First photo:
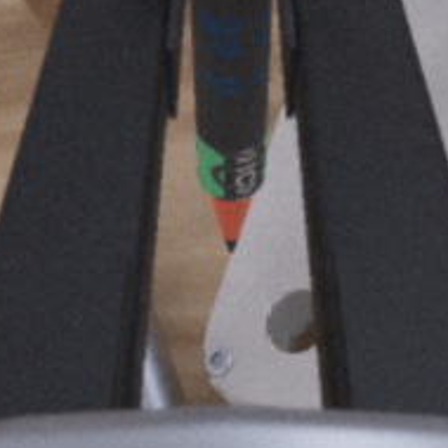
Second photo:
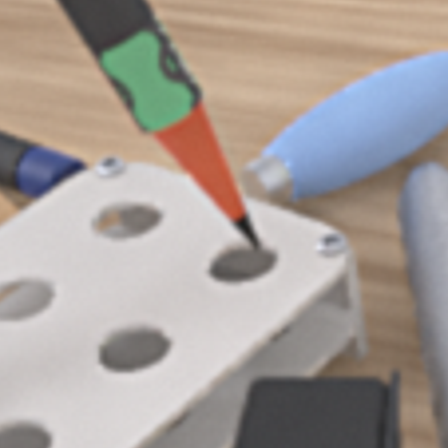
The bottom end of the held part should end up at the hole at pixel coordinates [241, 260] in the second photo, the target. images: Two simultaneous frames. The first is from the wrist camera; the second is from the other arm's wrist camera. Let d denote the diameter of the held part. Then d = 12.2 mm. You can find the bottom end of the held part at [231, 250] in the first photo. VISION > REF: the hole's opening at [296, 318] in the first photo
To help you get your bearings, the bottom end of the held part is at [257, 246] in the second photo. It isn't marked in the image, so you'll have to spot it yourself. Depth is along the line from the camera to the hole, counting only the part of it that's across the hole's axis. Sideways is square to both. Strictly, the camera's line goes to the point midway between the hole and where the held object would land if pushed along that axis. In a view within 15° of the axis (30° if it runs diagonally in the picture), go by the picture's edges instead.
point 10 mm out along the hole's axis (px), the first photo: [278, 296]
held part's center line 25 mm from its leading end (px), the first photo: [231, 180]
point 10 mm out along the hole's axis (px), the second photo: [232, 214]
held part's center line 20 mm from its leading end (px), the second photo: [197, 151]
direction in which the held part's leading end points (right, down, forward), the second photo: [0.44, 0.73, 0.52]
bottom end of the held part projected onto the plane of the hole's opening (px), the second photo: [268, 298]
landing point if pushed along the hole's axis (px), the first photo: [252, 276]

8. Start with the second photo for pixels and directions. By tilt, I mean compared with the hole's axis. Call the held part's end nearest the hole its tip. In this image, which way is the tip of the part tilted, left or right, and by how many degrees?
Right, 20 degrees

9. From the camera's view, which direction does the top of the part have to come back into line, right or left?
Right

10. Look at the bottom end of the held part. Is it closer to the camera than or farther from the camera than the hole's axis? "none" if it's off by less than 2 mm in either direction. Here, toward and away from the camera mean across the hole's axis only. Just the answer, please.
closer

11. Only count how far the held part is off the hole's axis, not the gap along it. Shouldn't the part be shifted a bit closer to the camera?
No

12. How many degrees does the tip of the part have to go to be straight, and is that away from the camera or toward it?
10°, away from the camera

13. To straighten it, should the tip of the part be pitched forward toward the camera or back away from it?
The tip should be pitched back away from the camera.

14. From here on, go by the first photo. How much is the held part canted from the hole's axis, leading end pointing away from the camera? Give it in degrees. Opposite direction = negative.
+13

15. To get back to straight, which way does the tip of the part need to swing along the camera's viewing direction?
Toward the camera

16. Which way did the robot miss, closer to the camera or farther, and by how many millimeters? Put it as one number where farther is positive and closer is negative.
+13.7 mm
